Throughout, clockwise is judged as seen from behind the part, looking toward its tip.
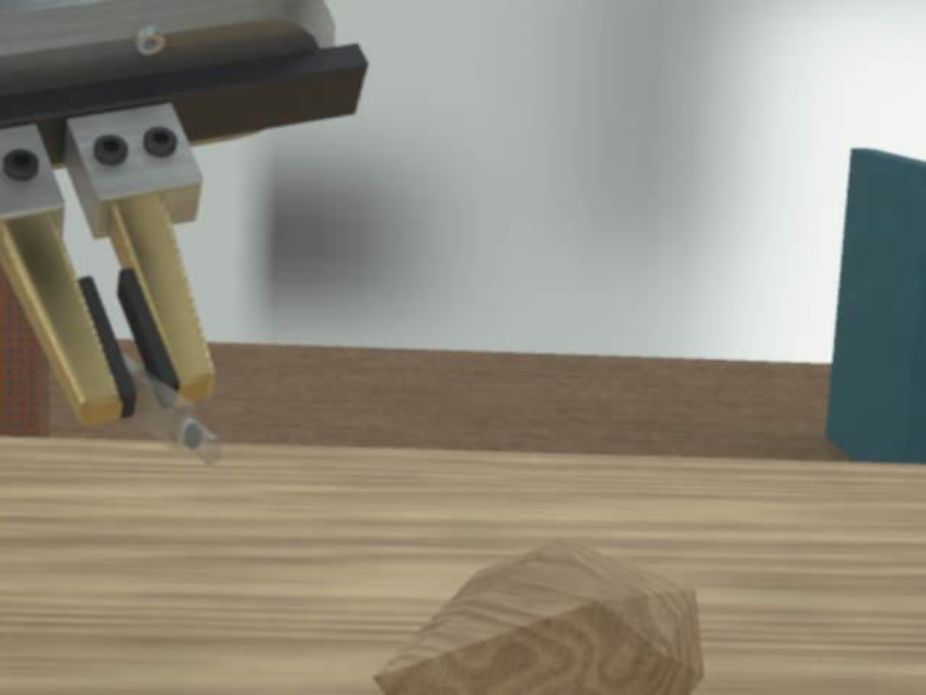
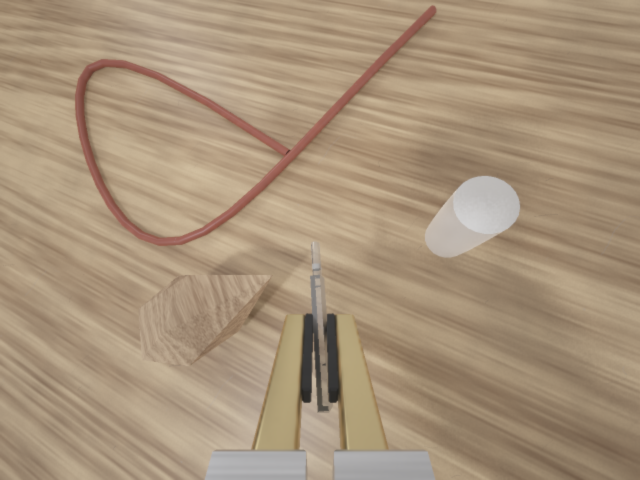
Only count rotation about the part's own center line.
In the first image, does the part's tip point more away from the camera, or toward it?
Toward
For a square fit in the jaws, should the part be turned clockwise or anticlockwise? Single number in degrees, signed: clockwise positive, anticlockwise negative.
13
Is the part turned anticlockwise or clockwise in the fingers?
Anticlockwise
